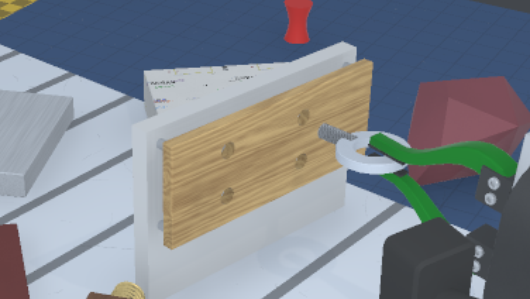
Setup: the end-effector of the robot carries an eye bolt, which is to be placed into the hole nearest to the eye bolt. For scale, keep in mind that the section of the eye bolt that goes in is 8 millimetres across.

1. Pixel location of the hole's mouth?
[303, 117]
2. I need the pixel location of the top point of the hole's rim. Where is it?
[307, 109]
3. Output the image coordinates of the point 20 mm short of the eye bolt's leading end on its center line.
[354, 143]
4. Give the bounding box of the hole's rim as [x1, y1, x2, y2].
[297, 109, 309, 125]
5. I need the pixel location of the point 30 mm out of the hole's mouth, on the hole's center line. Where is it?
[349, 139]
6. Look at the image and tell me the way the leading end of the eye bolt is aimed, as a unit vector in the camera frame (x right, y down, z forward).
[-0.74, -0.36, 0.57]
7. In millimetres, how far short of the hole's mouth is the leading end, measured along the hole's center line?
13.1 mm
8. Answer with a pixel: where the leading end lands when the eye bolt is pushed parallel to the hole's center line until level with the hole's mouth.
[303, 121]
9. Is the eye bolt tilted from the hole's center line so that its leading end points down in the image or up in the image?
Down
